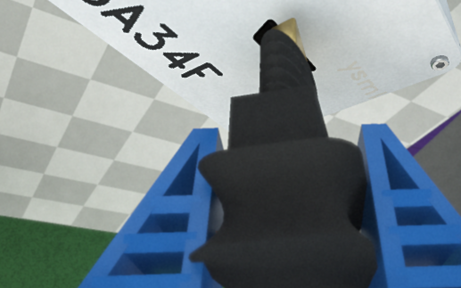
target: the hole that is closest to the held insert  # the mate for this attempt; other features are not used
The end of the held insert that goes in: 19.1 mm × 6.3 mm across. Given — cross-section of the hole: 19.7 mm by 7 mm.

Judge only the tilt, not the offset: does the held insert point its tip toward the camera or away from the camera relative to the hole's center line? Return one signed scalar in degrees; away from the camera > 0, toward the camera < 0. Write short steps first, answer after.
If it were straight, the held insert would be seen about 47° from end-on
It's seen about 47° from end-on
Its tail end leans 47 - 47 = 0°
Final answer: 0

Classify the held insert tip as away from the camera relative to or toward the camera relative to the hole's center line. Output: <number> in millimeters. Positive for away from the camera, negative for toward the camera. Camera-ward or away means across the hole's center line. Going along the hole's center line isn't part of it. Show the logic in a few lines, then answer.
Tip at (290, 48), hole at (283, 51)
Gap along the axis ≈ 0.2 mm
Pushed straight in, it lands at (290, 47)
Its miss has a component of 3.3 px toward the camera
Scale that way ≈ 3.05 px/mm
Offset = 3.3 / 3.05 = 1.1 mm
Final answer: -1.1

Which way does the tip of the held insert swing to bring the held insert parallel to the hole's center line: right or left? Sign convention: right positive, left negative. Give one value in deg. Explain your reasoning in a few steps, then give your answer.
Tip at (290, 48)
50 mm back along its center line: (296, 273)
If it were straight, that would be at (295, 272)
The difference has a component of 1.1 px right
At about 6.07 px/mm, that's 1.1 / 6.07 = 0.2 mm
Its tail end leans asin(0.2 / 50) = 0° that way
Final answer: 0

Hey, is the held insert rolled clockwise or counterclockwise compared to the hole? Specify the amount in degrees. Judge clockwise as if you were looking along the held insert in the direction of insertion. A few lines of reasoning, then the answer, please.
Across its tip, its midline runs from (277, 50) to (303, 46)
Matched to the hole, that would run from (278, 53) to (301, 43)
So it's rolled about 20° clockwise
Final answer: clockwise, 20 degrees

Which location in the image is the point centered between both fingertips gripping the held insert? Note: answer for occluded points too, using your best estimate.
(290, 144)

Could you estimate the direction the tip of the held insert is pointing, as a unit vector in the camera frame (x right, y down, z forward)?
[-0.03, -0.83, 0.56]

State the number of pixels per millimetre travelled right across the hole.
4.4

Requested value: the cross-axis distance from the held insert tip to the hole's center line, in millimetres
1.9 mm
